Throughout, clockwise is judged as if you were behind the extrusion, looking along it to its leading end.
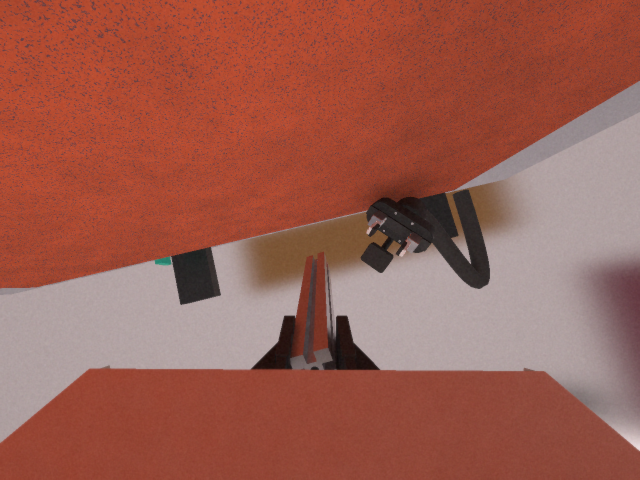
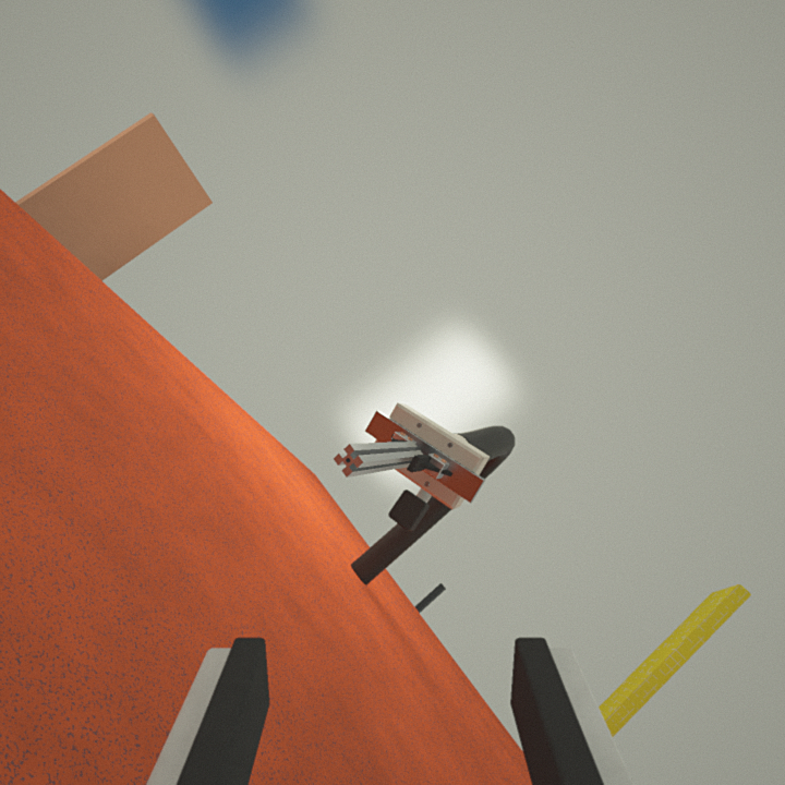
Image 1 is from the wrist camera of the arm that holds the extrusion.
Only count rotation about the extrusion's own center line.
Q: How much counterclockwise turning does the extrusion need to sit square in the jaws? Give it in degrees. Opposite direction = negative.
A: -19
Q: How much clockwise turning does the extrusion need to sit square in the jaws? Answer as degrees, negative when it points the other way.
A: +19
